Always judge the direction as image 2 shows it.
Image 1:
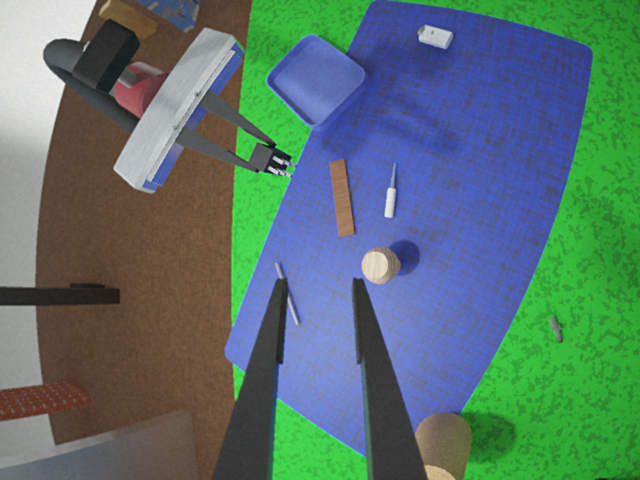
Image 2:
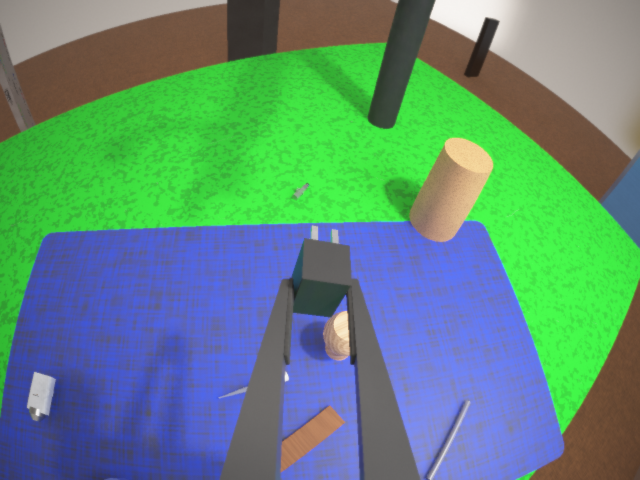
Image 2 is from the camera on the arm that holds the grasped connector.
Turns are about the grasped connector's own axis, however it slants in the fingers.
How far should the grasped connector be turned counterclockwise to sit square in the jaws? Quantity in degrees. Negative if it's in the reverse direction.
14.1
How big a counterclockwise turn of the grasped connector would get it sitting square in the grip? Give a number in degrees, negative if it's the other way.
14.1
